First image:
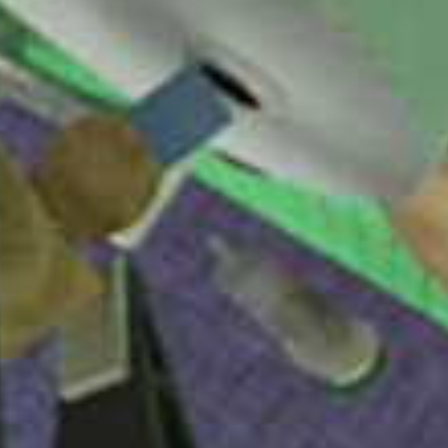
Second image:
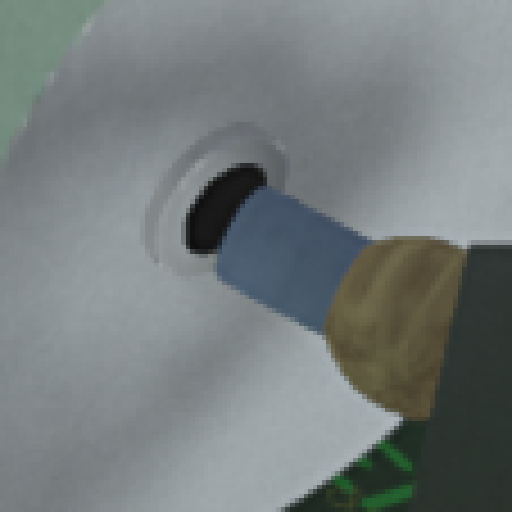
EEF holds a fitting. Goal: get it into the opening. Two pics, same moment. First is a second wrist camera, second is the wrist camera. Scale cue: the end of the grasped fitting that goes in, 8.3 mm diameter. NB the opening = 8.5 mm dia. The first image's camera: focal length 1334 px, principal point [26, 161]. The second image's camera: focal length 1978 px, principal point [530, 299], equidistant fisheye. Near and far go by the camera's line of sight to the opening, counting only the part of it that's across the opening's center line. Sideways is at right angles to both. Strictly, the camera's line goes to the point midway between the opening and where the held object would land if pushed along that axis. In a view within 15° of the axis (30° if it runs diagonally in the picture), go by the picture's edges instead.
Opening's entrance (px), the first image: [228, 86]
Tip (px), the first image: [212, 91]
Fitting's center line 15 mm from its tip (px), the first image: [102, 172]
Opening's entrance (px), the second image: [225, 209]
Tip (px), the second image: [243, 232]
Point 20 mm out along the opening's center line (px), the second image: [404, 363]
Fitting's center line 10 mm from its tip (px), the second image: [356, 292]
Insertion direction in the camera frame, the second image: [-0.71, -0.57, 0.41]
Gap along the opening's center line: 0.2 cm
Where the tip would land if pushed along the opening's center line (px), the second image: [228, 220]
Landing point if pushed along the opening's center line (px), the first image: [221, 79]
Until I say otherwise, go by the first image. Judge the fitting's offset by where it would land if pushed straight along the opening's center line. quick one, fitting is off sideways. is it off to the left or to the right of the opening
to the left
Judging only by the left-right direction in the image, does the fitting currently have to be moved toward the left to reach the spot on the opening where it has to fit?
No
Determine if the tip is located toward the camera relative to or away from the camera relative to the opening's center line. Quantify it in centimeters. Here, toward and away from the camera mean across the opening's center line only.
Toward, 0.1 cm
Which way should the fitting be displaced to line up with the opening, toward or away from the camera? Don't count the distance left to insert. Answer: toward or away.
away
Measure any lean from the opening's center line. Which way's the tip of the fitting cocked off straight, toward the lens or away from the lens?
Toward
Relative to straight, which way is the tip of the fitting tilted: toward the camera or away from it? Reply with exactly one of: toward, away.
toward
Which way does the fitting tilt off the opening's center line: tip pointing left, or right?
Right
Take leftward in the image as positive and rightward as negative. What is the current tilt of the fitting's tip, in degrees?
-18°
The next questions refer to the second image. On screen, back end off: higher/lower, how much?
Higher, 12°
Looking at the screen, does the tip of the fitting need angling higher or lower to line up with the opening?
Higher
